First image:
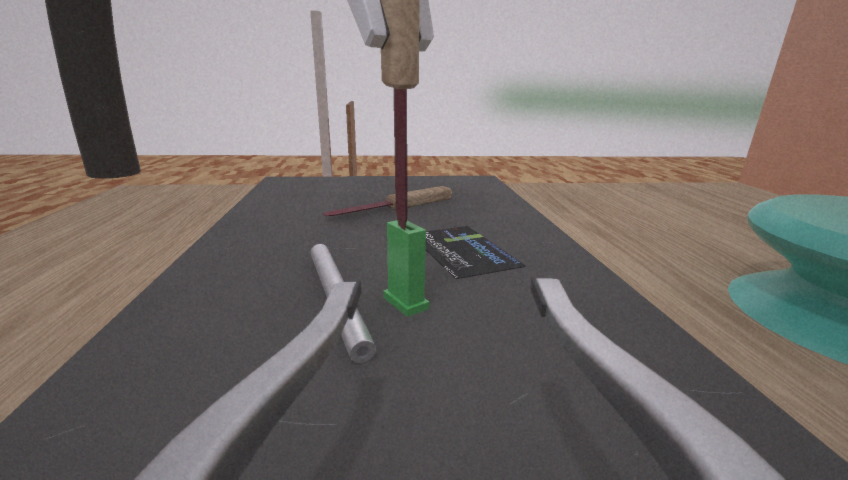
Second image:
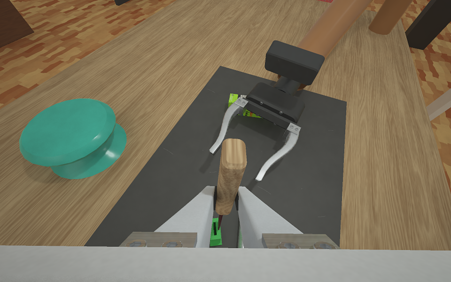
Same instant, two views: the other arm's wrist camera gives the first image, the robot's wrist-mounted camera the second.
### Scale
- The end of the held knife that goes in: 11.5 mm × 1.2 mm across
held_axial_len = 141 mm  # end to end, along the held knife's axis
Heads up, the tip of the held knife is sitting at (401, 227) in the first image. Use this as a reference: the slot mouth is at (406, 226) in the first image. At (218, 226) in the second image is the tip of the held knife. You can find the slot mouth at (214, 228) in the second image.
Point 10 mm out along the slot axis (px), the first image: (406, 207)
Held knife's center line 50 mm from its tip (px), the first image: (400, 129)
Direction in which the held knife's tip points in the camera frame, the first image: [-0.02, 0.89, 0.46]
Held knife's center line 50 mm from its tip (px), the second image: (221, 211)
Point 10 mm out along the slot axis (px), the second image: (214, 226)
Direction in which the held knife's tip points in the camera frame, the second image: [-0.09, 0.63, 0.77]
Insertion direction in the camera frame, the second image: [-0.04, 0.57, 0.82]
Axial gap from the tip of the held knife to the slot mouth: 0.4 mm
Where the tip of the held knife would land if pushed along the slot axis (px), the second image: (218, 226)
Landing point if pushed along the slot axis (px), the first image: (401, 228)
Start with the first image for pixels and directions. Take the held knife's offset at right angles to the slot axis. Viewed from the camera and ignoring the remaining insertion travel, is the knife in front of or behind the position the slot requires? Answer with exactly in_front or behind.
in_front
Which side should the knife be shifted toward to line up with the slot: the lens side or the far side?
the far side
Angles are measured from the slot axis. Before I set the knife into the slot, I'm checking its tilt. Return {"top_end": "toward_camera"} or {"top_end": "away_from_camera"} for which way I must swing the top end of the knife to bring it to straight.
{"top_end": "away_from_camera"}
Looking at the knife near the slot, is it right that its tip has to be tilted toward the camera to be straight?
Yes
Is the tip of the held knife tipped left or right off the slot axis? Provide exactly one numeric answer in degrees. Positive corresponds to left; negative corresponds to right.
-1
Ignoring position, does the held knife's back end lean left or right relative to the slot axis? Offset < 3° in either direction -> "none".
none
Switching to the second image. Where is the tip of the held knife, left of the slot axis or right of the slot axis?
Right
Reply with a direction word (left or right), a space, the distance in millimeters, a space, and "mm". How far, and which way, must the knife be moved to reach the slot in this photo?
left 3.7 mm
